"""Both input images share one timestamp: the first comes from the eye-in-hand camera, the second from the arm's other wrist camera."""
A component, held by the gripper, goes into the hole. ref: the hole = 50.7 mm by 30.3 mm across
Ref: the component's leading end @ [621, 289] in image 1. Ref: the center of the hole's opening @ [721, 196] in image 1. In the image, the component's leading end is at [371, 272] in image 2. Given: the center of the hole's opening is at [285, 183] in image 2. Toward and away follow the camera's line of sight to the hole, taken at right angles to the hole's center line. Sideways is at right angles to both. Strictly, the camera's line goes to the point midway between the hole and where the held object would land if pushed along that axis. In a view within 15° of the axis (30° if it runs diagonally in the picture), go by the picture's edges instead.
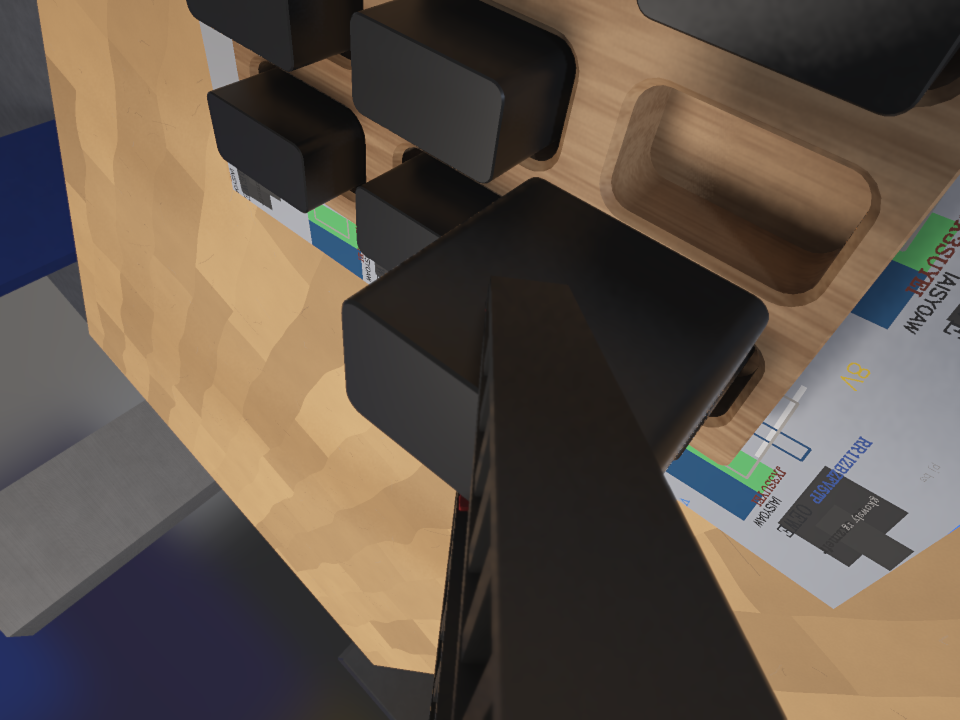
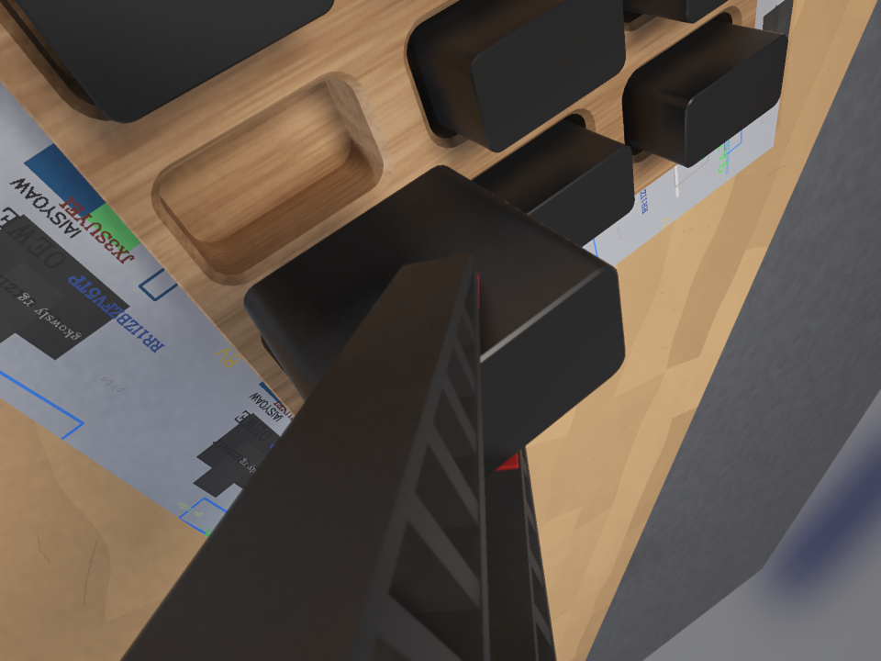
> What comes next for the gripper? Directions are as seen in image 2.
It's lined up and straight, so slide it straight in.
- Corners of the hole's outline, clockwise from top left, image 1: [639, 77], [884, 189], [799, 309], [600, 201]
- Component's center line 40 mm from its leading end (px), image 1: [471, 434]
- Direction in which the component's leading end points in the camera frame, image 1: [0.62, -0.54, 0.57]
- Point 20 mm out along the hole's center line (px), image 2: [318, 216]
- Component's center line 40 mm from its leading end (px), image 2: [499, 398]
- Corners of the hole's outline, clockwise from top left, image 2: [147, 188], [348, 69], [394, 180], [227, 288]
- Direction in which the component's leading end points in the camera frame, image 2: [-0.54, -0.51, 0.67]
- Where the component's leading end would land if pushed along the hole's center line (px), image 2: [288, 191]
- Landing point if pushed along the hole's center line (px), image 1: [725, 188]
